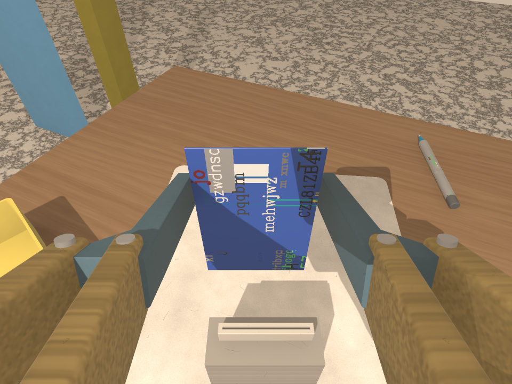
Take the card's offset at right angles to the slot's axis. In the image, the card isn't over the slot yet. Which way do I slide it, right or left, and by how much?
Right, 6.9 mm

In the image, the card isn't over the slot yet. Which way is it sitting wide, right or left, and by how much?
Left, 6.9 mm

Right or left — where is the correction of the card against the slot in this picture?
Right

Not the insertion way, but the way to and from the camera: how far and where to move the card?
15.1 mm closer to the camera

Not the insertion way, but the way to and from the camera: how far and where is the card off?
15.1 mm too far from the camera

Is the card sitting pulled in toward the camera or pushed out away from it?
Pushed out away from the camera, 15.1 mm.
